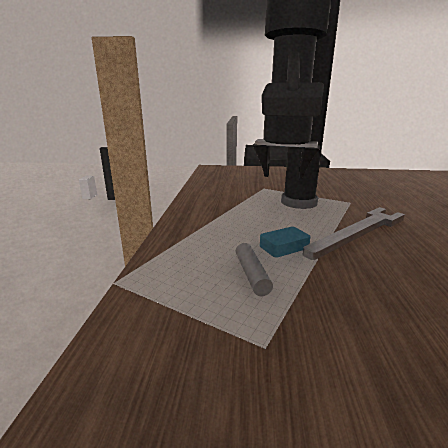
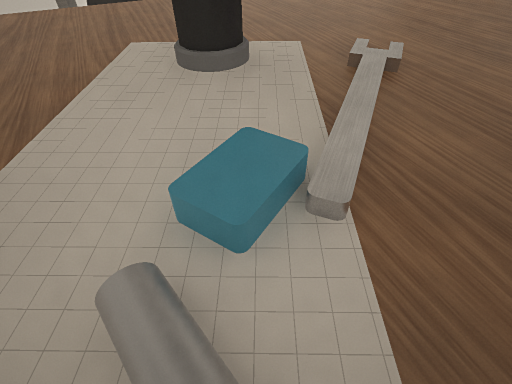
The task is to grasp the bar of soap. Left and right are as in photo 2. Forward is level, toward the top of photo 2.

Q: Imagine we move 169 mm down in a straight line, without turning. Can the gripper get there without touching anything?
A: No.
